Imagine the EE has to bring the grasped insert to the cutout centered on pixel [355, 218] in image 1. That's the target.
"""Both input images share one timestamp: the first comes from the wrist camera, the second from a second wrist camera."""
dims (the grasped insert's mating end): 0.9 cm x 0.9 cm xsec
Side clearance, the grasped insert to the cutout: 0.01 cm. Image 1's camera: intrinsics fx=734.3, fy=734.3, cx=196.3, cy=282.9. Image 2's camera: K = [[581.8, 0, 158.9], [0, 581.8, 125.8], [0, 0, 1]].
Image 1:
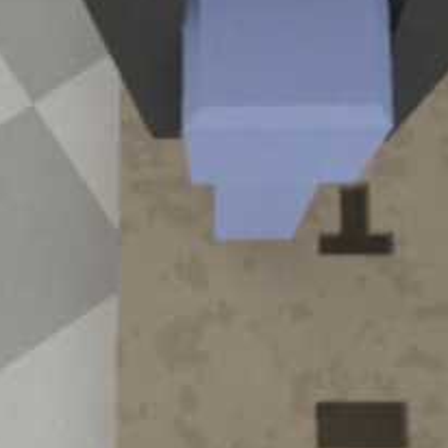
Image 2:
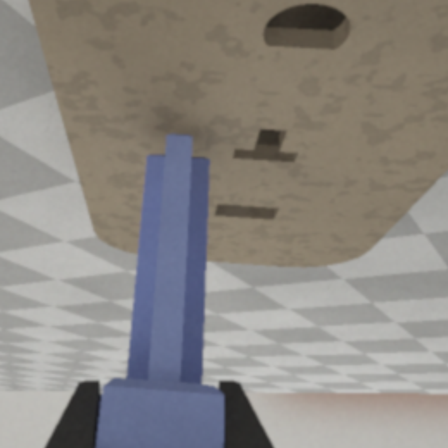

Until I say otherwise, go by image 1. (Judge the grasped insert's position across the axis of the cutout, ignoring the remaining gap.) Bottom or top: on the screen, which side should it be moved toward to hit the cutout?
bottom

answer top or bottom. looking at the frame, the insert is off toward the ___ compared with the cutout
top

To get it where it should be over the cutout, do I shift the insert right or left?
right
